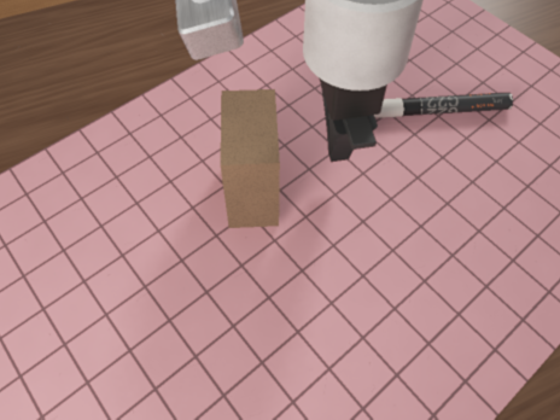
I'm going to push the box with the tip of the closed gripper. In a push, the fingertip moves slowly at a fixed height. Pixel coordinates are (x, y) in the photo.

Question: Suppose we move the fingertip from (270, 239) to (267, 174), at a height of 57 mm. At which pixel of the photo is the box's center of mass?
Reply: (251, 161)

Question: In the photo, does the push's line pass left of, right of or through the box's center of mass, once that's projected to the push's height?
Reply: Right of it

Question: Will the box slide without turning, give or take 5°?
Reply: No.
